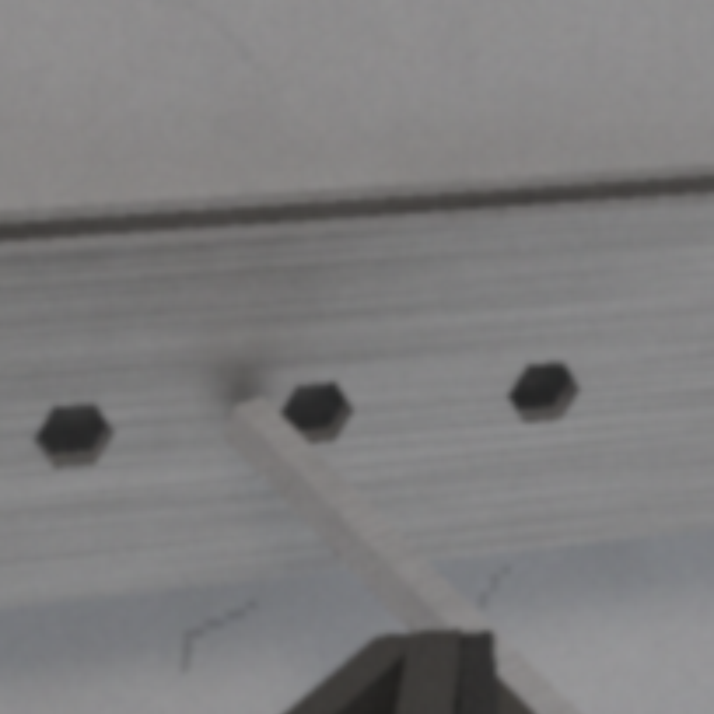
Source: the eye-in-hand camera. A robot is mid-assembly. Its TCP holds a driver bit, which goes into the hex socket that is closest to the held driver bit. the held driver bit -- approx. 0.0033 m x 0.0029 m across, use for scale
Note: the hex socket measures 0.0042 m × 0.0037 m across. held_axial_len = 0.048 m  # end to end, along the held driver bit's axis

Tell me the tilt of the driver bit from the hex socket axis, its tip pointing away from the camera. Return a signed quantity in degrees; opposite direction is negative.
-10

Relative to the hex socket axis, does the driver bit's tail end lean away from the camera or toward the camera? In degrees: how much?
Away, 10°

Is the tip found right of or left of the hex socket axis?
Left

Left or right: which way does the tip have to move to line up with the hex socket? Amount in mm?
Right, 3 mm

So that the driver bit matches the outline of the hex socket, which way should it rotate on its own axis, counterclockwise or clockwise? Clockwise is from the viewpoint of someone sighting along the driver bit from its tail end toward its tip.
Clockwise

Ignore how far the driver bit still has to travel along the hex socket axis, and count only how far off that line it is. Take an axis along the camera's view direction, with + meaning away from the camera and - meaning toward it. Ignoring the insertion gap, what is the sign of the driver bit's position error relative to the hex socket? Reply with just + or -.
-

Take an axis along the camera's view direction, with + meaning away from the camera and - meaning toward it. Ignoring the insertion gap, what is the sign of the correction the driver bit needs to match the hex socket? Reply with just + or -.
+
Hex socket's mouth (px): [315, 413]
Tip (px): [248, 422]
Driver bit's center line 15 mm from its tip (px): [392, 569]
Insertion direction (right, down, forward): [-0.31, -0.33, 0.89]
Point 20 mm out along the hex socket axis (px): [396, 612]
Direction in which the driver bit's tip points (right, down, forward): [-0.58, -0.37, 0.72]
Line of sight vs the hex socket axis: 30°
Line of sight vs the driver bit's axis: 42°
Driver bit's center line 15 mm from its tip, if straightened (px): [300, 570]
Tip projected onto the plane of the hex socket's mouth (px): [243, 408]
